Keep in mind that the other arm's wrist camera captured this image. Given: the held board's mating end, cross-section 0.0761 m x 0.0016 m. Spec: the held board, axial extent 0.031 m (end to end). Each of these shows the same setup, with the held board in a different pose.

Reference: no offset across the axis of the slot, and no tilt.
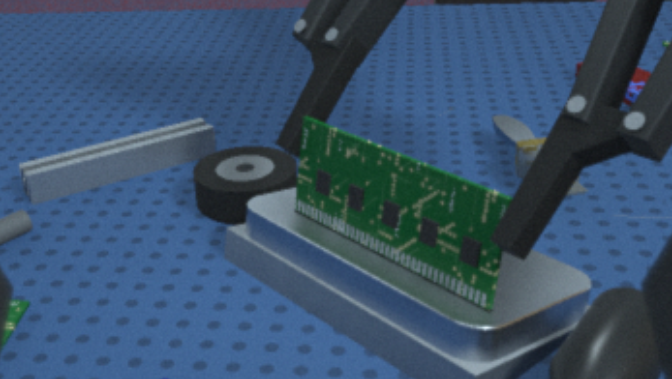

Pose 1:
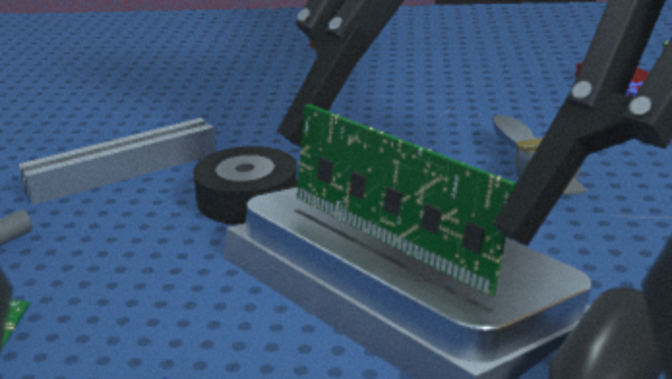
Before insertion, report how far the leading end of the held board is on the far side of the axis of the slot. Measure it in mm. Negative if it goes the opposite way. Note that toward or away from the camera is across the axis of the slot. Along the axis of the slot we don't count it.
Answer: +0.1
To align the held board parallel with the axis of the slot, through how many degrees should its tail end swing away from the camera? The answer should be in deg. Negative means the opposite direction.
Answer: 0
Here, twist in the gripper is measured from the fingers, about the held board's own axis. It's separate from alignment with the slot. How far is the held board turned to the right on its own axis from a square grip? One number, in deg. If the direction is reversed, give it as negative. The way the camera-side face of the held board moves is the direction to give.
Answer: 0
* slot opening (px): x=382, y=255
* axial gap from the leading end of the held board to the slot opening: 4.3 mm

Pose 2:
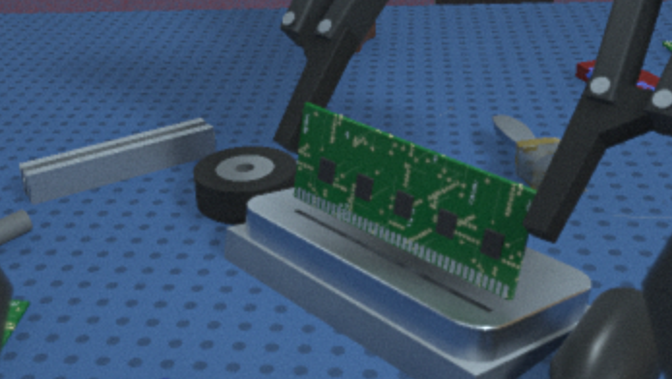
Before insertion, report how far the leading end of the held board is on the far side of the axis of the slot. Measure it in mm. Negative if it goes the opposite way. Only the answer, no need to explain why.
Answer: -1.2
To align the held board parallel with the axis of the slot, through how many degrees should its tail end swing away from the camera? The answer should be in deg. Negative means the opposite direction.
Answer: +3
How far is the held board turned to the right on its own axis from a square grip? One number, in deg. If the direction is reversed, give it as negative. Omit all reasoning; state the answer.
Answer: 0
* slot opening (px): x=382, y=255
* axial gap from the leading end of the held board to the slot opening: 4.5 mm

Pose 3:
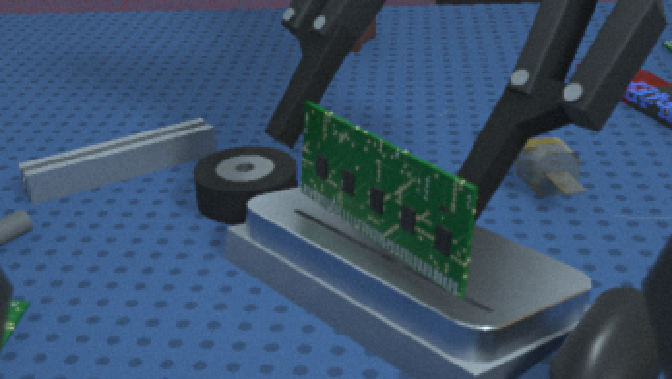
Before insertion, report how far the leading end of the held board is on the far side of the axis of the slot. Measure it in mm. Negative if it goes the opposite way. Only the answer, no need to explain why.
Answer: +2.1
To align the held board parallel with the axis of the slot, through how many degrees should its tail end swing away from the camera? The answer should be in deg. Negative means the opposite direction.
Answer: +3
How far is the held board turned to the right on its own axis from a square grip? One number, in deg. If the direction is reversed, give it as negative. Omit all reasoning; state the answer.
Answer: -9
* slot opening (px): x=382, y=255
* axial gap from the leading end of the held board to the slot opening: 3.6 mm

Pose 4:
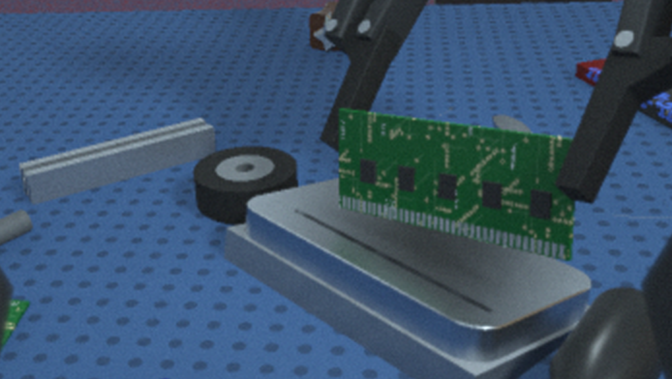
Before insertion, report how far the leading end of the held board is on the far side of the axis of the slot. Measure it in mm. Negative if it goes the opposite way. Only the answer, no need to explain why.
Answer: -0.5
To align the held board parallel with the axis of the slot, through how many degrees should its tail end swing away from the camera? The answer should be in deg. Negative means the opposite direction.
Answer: -5
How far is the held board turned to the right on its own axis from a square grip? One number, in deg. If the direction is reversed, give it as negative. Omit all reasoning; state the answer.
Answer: +4
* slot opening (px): x=382, y=255
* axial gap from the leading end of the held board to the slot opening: 10.4 mm

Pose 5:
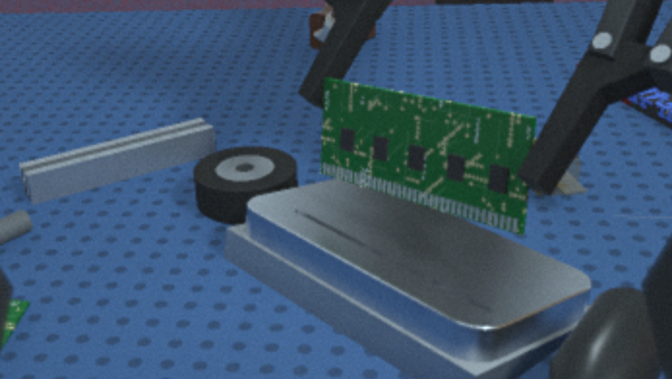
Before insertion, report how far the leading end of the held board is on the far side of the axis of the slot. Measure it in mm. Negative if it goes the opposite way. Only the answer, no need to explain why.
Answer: +8.6
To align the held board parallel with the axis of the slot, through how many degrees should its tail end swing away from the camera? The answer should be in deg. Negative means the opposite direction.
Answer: -5
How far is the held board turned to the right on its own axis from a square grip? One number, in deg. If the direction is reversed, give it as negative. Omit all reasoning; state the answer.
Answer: 0
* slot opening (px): x=382, y=255
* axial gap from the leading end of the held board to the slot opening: 14.6 mm

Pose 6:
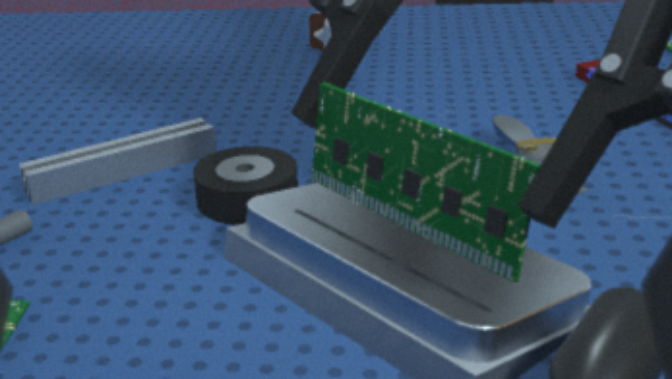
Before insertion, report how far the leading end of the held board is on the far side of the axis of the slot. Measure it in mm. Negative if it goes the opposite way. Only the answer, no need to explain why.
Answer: -6.1
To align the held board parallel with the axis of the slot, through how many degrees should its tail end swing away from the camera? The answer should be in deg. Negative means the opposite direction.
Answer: +1
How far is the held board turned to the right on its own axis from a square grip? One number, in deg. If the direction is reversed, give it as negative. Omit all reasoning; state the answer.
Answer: 0
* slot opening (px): x=382, y=255
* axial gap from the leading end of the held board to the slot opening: 12.6 mm

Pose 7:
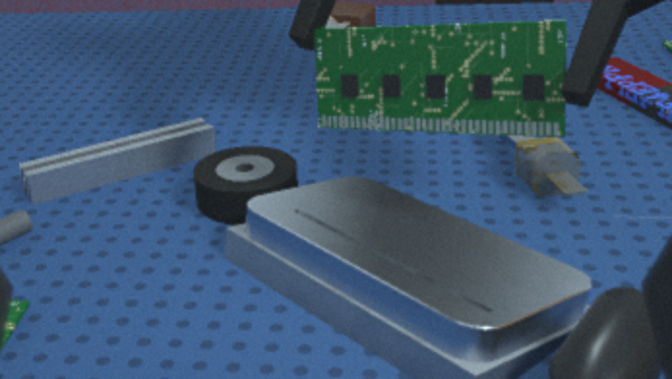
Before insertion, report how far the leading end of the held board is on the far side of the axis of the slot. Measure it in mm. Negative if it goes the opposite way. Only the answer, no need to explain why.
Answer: +17.5
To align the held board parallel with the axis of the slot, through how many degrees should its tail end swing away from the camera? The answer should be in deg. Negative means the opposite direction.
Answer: -7
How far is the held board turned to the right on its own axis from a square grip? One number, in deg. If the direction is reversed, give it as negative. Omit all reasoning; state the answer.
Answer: 0
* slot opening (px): x=382, y=255
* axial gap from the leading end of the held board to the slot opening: 33.5 mm
